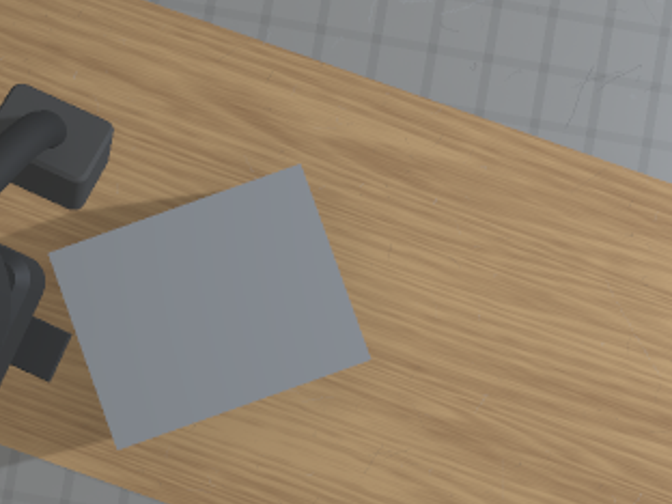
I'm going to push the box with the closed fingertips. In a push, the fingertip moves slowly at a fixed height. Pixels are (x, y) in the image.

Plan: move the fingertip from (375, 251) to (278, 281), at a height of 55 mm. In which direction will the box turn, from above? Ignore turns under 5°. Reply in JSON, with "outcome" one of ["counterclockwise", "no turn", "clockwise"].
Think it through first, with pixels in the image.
In the image, it goes mostly left.
The center of mass is at (209, 306).
The push's line passes through the center of mass.
Pushing left, through the center of mass, slides it with almost no turn.
Answer: {"outcome": "no turn"}
